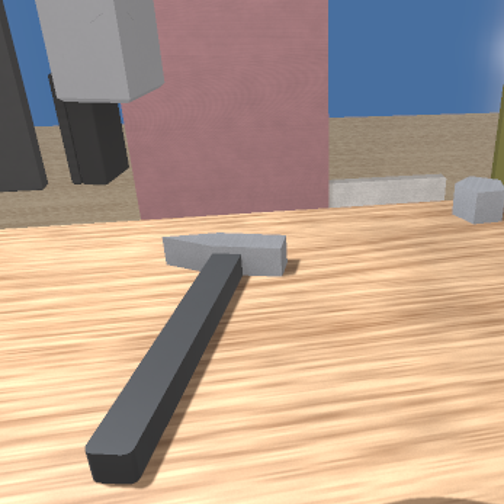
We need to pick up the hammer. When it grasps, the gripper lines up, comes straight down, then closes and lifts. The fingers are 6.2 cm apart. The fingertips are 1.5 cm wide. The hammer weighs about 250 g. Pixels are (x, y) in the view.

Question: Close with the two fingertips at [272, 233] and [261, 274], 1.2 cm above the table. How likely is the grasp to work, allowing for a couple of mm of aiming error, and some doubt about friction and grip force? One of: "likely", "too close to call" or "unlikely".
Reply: likely
